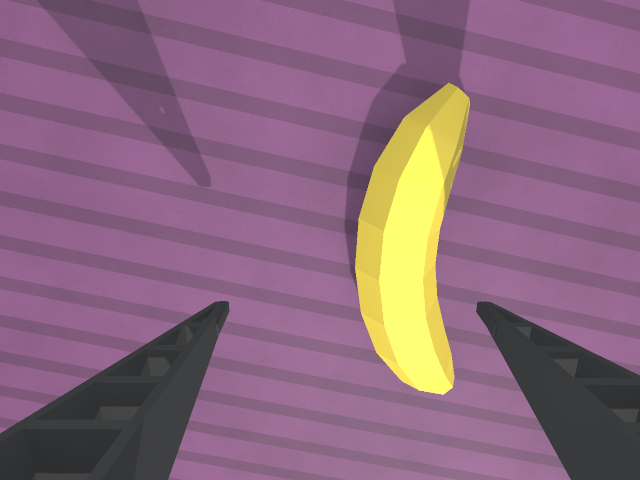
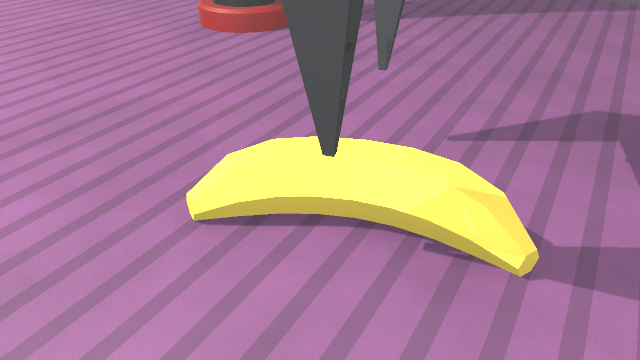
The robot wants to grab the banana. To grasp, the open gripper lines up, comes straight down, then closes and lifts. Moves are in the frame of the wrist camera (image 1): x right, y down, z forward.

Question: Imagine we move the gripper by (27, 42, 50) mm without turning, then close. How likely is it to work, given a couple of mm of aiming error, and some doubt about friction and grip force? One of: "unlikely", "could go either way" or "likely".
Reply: could go either way

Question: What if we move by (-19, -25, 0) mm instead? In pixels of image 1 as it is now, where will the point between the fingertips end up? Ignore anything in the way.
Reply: (301, 236)

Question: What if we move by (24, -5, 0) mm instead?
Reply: (418, 293)

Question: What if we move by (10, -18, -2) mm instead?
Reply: (381, 256)

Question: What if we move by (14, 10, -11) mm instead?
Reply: (396, 340)

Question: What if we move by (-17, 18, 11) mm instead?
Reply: (305, 347)

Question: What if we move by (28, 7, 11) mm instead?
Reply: (422, 320)
